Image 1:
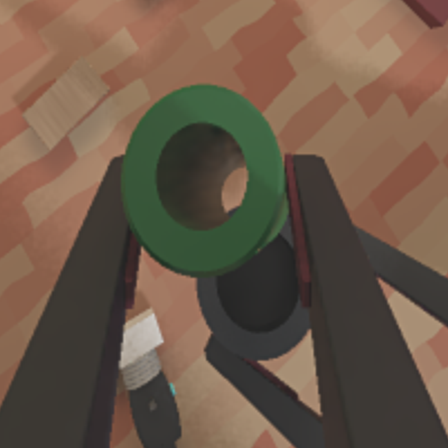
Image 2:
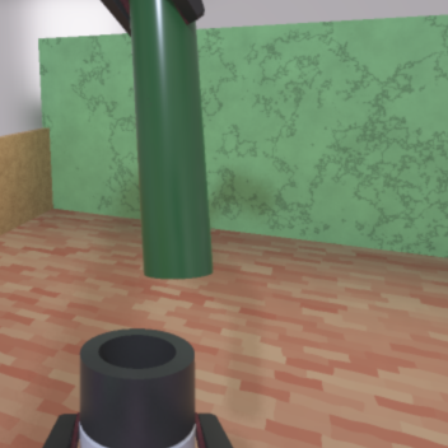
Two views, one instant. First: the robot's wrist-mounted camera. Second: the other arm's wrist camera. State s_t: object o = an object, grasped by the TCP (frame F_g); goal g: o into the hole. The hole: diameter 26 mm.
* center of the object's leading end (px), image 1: [246, 195]
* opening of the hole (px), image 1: [258, 277]
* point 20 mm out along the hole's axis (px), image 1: [261, 281]
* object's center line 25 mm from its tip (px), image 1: [241, 193]
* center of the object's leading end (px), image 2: [178, 272]
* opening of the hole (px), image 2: [137, 350]
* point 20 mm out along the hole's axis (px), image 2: [137, 289]
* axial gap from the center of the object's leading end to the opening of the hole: 22 mm
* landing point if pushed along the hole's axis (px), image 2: [178, 333]
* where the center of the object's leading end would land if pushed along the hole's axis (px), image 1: [243, 198]

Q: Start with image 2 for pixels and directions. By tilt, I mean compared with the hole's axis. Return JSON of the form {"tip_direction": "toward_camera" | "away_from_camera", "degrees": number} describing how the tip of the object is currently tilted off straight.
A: {"tip_direction": "toward_camera", "degrees": 4}

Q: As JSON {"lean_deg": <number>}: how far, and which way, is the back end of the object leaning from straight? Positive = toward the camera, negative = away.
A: {"lean_deg": -4}

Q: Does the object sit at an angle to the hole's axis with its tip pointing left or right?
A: right

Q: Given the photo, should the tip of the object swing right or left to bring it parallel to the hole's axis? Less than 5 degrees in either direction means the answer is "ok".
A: ok

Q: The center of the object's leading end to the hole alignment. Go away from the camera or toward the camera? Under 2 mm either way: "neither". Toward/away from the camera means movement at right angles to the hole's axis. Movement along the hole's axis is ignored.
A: toward

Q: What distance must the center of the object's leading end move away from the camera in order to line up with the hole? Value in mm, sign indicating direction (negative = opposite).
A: -15

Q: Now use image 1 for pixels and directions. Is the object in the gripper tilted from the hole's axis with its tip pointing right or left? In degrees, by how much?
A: 5 degrees right

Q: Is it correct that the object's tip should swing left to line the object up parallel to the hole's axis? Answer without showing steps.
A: yes
